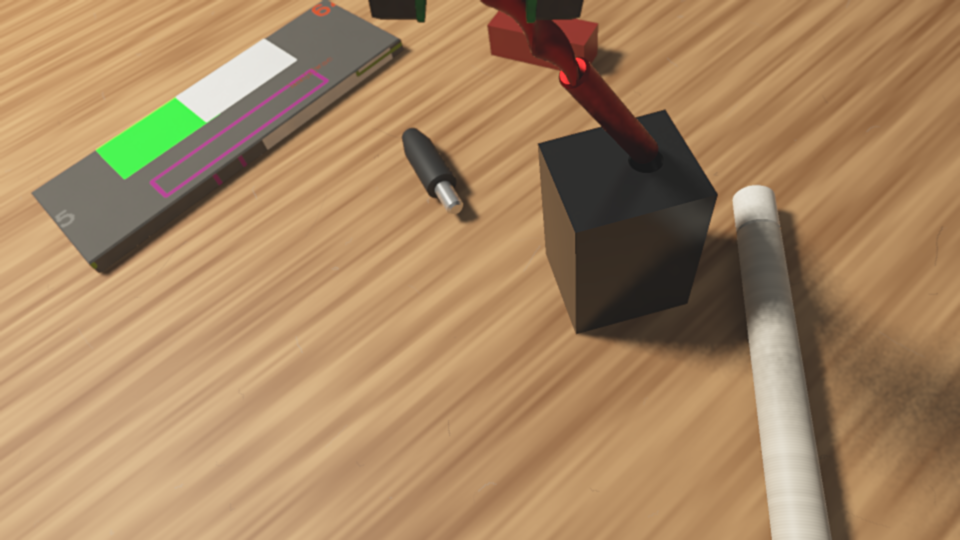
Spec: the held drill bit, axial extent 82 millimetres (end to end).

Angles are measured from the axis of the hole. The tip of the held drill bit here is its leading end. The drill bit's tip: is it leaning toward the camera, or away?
away
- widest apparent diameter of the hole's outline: 32 px
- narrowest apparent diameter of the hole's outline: 23 px
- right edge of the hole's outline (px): [661, 161]
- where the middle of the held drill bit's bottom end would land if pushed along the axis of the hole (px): [645, 156]
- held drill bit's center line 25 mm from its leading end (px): [600, 101]
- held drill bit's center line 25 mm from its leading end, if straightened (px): [657, 58]
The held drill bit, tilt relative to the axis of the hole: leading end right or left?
right
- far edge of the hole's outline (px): [647, 149]
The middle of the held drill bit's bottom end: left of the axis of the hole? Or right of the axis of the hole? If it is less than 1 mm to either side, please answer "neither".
neither
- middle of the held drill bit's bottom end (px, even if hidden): [645, 152]
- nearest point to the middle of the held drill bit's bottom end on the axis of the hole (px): [646, 155]
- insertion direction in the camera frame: [0.13, 0.56, 0.82]
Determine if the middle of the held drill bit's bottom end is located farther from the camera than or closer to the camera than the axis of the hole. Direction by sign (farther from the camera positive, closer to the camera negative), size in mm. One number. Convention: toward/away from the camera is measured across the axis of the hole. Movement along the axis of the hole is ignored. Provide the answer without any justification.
1
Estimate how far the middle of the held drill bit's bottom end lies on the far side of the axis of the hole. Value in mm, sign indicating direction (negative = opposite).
1
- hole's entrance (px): [645, 160]
